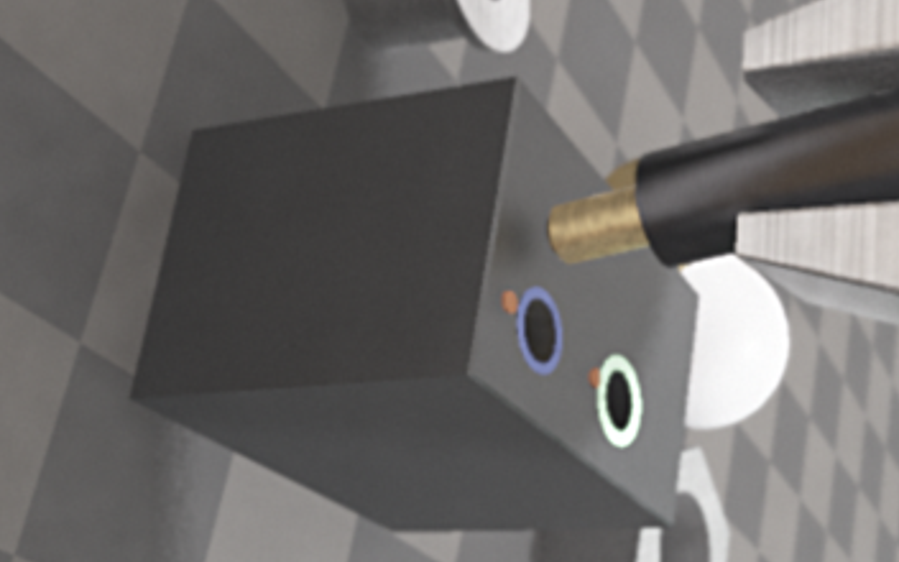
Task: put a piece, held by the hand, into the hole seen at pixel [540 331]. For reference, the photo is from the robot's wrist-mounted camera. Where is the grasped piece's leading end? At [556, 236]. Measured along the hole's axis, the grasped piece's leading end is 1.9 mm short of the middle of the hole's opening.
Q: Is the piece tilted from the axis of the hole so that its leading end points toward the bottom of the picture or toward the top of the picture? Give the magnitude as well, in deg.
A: down, 6°
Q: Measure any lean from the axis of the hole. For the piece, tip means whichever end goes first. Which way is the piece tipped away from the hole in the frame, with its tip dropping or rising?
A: dropping
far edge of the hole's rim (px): [556, 328]
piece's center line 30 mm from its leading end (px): [858, 163]
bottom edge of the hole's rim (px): [544, 363]
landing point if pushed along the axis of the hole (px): [539, 238]
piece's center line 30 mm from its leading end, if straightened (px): [860, 202]
